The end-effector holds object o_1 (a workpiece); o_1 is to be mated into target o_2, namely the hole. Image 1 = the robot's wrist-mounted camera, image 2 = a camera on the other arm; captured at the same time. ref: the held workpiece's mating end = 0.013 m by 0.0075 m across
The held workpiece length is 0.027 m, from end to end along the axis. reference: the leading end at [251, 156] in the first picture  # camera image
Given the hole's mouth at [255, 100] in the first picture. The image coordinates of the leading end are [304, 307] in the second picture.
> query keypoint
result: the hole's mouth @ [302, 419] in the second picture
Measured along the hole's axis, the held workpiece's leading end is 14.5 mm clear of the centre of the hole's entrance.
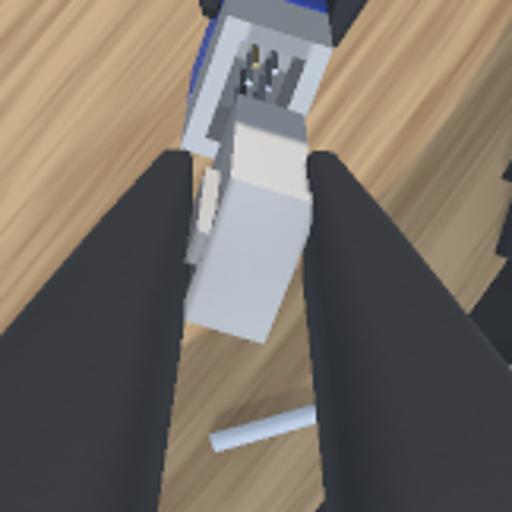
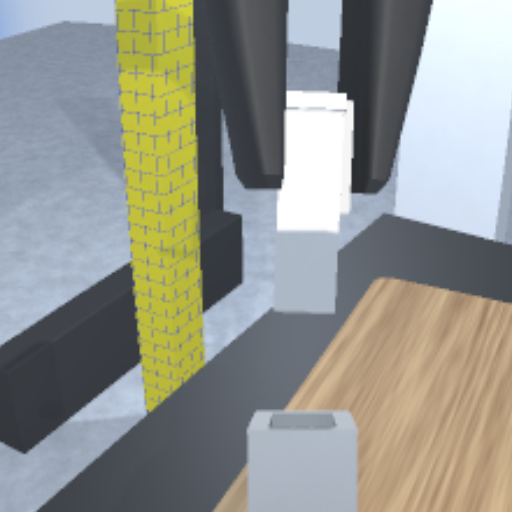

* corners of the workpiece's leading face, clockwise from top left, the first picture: [238, 92], [304, 113], [265, 217], [200, 197]
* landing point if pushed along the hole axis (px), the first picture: [253, 101]
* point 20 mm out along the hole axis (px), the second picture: [302, 264]
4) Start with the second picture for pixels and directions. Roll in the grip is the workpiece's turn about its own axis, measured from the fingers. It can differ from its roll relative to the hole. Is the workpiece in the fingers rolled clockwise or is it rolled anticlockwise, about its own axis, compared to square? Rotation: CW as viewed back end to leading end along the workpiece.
clockwise
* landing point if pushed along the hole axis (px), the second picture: [304, 418]
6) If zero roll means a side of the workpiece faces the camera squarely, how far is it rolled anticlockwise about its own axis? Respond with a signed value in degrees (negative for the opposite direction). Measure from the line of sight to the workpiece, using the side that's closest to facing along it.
0.3
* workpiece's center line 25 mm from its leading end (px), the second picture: [312, 114]
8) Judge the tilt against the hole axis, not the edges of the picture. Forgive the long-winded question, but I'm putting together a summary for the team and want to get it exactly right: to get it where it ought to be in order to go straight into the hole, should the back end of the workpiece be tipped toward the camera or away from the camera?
Away
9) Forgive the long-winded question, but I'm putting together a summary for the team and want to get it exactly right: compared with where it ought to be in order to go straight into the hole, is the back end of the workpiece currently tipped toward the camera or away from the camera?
Toward
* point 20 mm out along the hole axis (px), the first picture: [253, 179]
